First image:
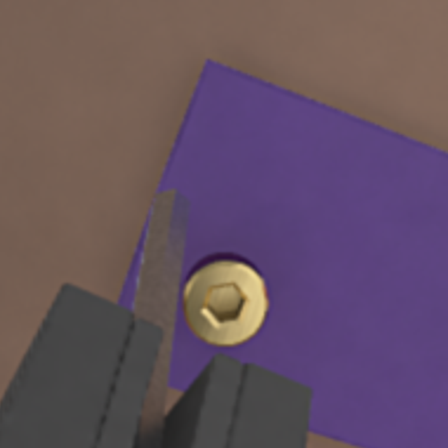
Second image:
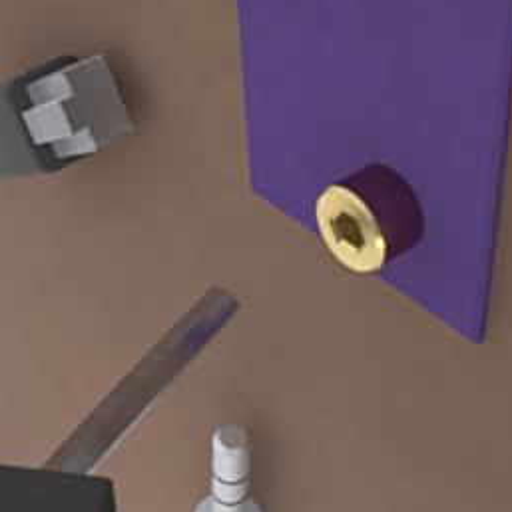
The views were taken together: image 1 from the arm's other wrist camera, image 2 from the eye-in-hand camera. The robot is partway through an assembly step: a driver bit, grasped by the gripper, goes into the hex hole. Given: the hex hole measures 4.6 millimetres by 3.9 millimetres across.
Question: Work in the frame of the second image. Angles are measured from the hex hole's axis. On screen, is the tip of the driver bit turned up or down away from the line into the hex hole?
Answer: up

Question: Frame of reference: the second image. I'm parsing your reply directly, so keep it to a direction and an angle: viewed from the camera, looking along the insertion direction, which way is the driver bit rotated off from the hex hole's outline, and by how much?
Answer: counterclockwise 6°

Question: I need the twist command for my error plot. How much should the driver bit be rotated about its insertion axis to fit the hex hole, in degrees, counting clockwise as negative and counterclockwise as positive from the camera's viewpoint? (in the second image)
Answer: -6°

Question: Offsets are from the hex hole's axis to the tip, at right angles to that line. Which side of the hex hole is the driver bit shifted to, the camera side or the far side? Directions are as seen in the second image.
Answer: The far side, 14 mm.

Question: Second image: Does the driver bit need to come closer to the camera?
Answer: Yes.

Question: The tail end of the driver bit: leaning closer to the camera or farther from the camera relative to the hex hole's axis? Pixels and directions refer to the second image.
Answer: closer

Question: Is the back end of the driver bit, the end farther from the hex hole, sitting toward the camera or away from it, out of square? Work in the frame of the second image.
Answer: Toward the camera

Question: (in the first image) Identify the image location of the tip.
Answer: (171, 205)

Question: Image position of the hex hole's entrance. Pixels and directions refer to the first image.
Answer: (225, 305)

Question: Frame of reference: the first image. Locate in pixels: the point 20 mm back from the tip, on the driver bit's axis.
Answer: (154, 307)

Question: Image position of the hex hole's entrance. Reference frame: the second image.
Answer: (346, 231)

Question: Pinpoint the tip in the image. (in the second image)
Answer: (224, 300)

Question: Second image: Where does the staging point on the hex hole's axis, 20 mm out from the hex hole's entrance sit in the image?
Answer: (186, 331)

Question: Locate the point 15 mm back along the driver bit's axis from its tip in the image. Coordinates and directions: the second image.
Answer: (140, 388)

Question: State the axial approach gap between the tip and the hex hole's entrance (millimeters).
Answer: 9

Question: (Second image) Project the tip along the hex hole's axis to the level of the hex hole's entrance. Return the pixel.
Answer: (287, 261)

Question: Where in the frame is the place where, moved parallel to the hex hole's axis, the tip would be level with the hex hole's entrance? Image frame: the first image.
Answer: (171, 192)

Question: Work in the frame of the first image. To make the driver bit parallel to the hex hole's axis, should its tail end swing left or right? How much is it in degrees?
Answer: 5 degrees right

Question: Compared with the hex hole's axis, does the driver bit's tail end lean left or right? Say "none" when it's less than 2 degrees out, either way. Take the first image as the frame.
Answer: left

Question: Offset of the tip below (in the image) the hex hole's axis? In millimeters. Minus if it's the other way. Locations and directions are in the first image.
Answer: -13

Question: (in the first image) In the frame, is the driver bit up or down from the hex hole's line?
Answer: It's up from the line in the frame.
